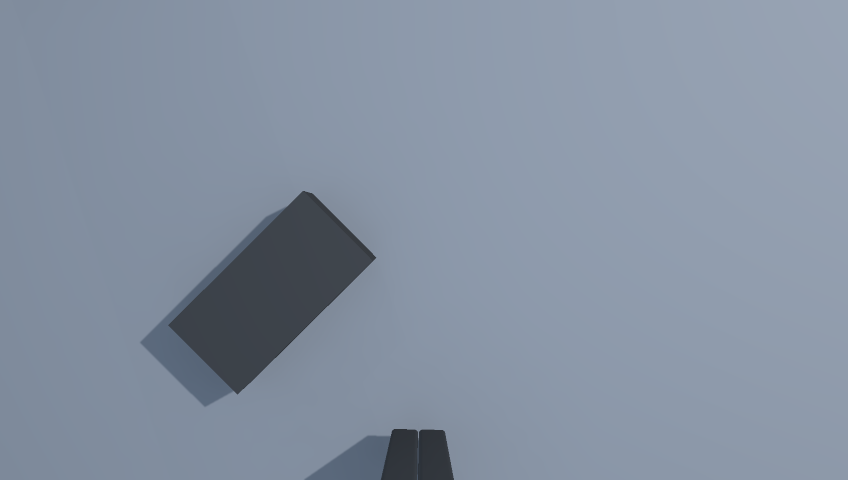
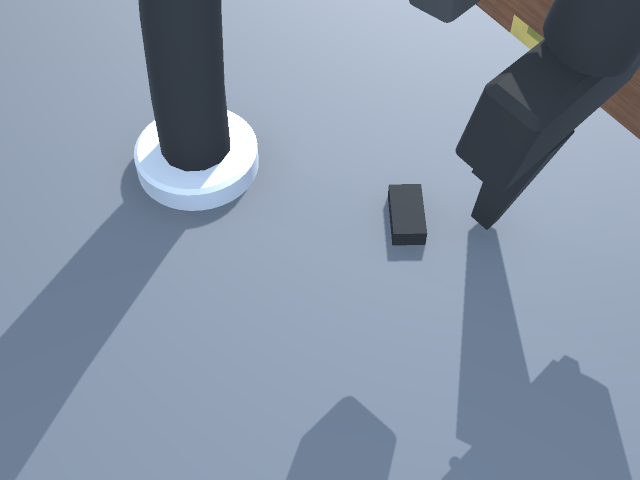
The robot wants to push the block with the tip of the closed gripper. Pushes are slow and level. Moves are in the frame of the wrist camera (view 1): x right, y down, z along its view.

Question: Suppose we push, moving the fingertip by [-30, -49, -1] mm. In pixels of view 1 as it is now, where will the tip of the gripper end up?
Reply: [297, 257]

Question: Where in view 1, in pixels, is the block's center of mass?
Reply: [276, 290]

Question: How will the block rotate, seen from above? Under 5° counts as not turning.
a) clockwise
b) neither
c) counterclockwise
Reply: c
